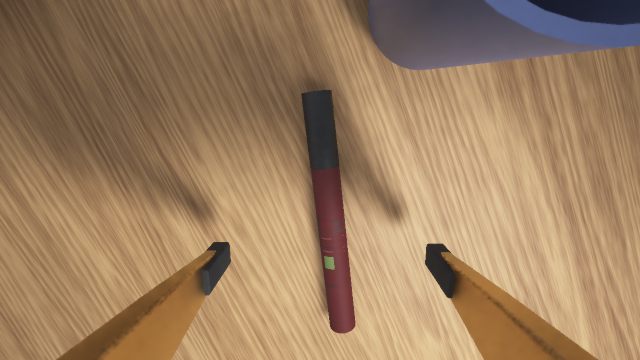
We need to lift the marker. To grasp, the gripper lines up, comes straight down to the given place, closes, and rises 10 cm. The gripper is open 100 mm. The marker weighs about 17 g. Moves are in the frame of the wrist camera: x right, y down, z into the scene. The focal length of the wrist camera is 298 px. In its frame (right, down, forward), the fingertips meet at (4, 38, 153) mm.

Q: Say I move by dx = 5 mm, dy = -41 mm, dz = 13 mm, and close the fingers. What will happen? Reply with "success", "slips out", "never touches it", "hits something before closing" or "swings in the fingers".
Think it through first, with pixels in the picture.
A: Open fingertips: (246, 174) and (426, 174)
Their height above the table: 7 mm
Way in: clear.
The fingers overlap it by 9 mm from their tips.
Width at the pads: 16 mm
Once gripped, the pads press on it head-on.
Weight: about 17 g
Center of mass: (330, 217), 27 mm horizontally from the middle of where it's gripped
The pads can hold that.
Answer: success
